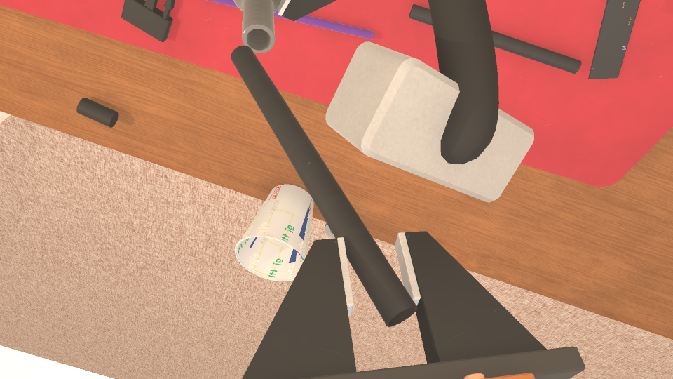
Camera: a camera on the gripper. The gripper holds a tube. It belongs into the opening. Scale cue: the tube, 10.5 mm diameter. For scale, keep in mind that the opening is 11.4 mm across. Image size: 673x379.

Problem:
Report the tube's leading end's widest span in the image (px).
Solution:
23 px

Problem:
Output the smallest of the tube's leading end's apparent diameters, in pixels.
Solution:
20 px

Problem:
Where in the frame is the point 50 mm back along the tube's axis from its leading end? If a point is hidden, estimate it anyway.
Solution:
(285, 126)

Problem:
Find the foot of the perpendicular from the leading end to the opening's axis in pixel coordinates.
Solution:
(258, 56)

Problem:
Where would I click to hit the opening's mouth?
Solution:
(258, 39)

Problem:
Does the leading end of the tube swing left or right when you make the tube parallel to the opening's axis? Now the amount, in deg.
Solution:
right, 20 deg

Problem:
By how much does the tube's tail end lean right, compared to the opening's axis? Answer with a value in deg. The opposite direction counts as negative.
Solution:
20

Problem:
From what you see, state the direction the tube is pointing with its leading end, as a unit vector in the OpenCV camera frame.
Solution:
[-0.46, -0.72, 0.52]

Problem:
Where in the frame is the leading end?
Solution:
(242, 55)

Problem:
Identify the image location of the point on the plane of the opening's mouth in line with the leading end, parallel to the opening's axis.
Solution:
(242, 39)

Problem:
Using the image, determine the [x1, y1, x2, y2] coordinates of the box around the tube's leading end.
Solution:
[231, 45, 253, 65]
